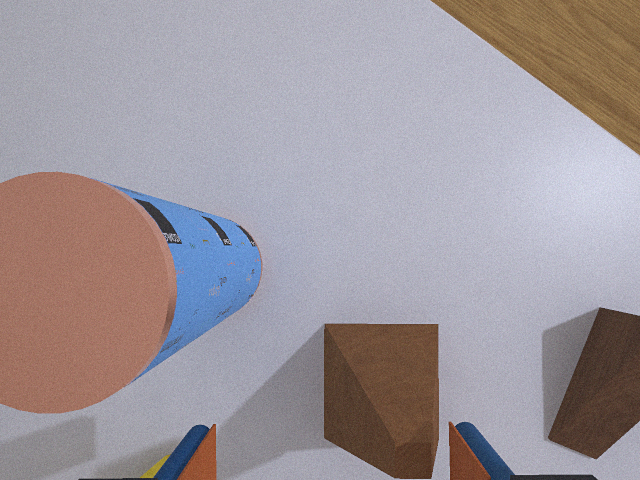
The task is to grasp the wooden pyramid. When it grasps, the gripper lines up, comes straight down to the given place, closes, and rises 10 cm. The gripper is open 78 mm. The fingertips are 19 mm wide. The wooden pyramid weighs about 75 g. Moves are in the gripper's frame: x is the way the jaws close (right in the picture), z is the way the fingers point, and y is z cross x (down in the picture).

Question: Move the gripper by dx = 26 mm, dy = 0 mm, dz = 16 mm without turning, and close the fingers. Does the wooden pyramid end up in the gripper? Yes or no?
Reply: Yes

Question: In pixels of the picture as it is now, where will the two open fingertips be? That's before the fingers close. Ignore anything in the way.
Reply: (298, 430) and (508, 428)

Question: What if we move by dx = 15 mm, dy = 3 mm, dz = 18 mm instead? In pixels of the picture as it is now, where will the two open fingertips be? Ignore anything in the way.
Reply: (268, 437) and (477, 435)

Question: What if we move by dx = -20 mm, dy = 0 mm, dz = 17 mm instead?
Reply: (176, 431) and (383, 429)
